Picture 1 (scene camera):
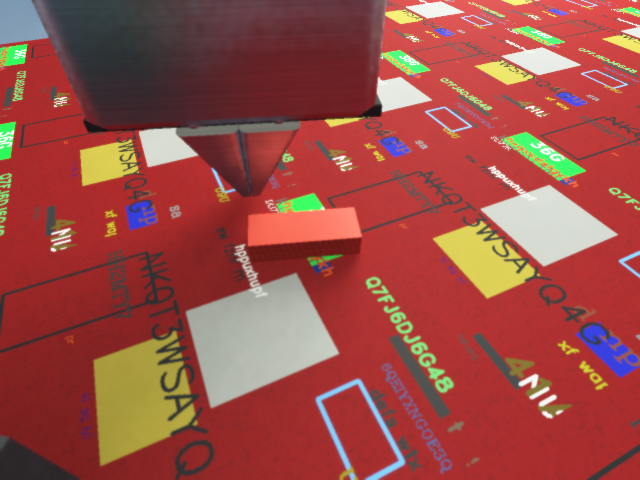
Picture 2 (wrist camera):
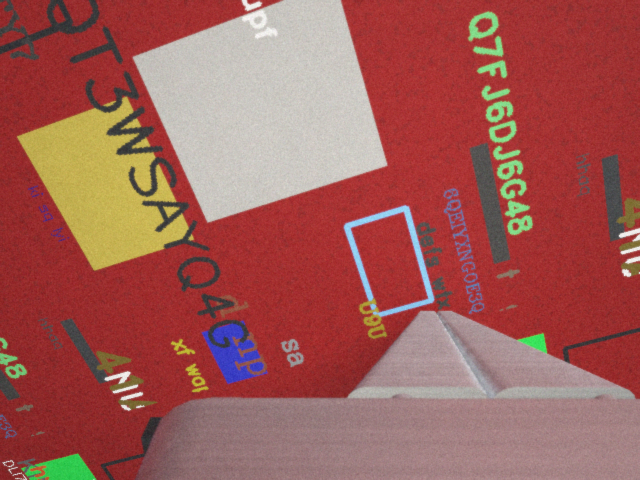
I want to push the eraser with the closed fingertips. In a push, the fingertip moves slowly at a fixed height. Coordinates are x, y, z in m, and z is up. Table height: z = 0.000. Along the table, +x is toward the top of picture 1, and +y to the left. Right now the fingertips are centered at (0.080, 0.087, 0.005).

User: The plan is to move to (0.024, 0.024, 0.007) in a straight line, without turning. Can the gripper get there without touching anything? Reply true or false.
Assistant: false
